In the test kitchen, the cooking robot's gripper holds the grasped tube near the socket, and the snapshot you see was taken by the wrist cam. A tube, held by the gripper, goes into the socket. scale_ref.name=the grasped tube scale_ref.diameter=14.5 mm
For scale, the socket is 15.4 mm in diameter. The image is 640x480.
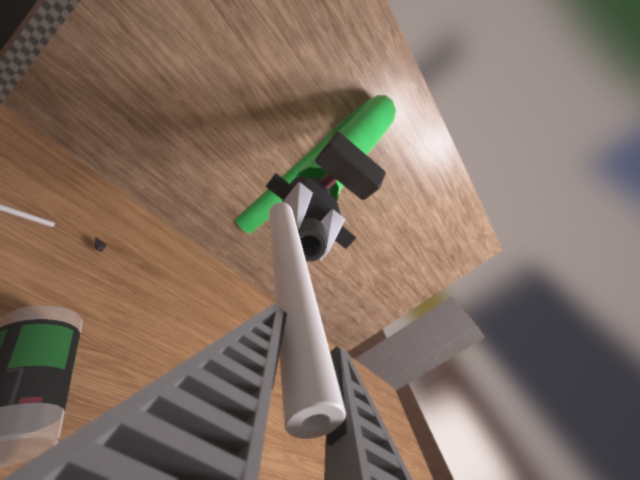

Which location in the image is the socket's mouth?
[309, 246]

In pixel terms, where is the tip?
[280, 213]

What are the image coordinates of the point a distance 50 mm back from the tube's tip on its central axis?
[288, 256]

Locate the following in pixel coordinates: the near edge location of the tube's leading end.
[283, 202]

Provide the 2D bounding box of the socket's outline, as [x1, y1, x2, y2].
[297, 235, 320, 256]

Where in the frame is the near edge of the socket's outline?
[311, 236]

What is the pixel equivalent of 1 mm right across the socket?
1.5

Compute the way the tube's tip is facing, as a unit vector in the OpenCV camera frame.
[-0.19, -0.48, 0.86]

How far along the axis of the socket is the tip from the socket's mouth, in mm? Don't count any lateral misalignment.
10.1 mm

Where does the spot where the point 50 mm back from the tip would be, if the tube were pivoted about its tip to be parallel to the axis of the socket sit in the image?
[265, 242]

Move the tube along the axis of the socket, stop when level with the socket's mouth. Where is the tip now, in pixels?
[283, 209]

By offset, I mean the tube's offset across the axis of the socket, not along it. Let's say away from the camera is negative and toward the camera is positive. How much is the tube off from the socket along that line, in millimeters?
+20.5 mm

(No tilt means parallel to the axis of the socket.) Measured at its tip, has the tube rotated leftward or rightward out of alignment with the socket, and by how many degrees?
Leftward, 13°

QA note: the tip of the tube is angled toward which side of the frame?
Left

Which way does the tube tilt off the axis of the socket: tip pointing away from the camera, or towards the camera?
towards

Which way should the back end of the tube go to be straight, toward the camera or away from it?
Toward the camera, by 5°.
